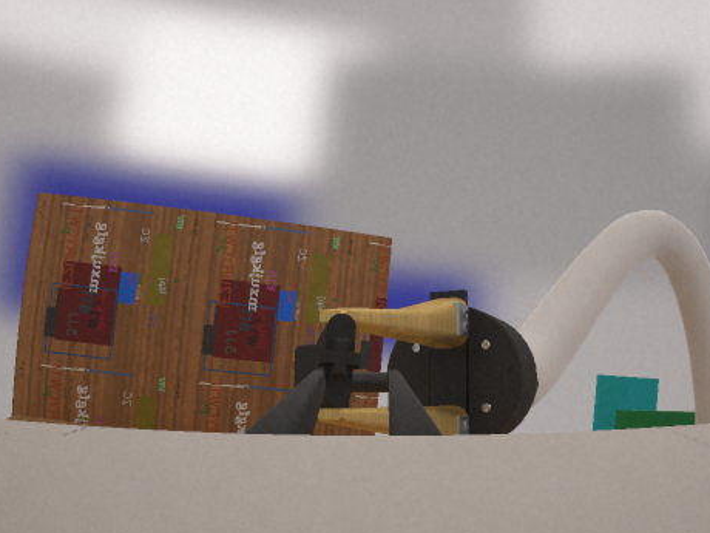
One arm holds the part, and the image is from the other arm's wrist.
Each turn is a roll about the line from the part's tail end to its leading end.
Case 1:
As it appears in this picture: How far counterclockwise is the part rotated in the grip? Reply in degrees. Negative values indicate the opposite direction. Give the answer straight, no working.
-4
